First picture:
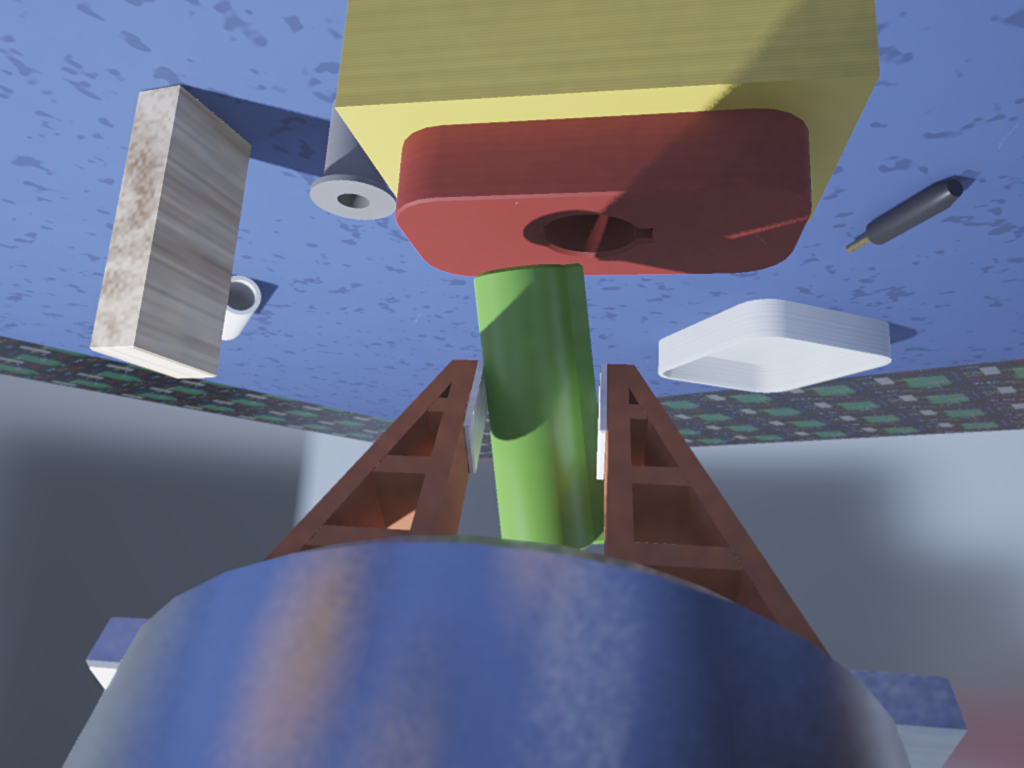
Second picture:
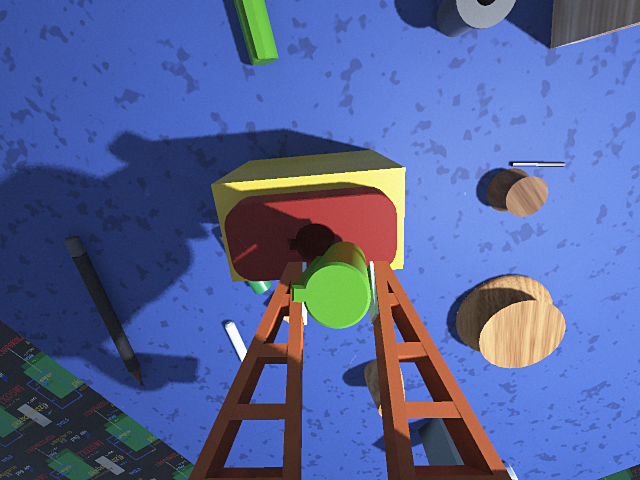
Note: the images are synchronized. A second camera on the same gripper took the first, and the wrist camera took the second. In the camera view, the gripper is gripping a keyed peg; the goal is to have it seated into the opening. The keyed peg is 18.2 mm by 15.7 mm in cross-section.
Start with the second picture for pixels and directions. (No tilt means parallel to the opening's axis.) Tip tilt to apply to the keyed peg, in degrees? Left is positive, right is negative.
+6°
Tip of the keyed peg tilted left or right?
Right
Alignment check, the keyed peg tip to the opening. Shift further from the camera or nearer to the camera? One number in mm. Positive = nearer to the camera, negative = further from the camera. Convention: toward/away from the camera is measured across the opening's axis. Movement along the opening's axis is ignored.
+5
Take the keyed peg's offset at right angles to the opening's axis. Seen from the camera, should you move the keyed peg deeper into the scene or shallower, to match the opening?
Shallower
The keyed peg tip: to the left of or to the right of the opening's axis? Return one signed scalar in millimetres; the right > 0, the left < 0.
+11
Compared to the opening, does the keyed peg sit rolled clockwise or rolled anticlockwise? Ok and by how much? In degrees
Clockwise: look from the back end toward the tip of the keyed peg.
4° clockwise
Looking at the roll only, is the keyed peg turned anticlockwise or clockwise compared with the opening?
clockwise
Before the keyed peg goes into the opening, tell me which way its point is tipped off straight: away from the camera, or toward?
Away
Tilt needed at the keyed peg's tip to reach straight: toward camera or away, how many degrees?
Toward, 17°
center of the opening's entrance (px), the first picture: [589, 237]
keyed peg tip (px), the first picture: [520, 270]
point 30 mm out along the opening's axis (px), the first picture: [584, 407]
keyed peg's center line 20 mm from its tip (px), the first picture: [533, 389]
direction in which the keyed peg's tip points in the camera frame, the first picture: [-0.11, -0.99, -0.04]
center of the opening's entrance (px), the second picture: [315, 243]
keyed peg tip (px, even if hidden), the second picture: [344, 261]
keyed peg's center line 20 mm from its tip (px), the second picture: [341, 272]
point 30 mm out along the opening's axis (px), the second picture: [314, 281]
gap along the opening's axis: 8 mm
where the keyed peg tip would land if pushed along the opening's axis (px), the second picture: [342, 252]
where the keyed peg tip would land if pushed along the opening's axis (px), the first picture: [522, 226]
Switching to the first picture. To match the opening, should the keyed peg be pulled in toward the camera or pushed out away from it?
Pushed out
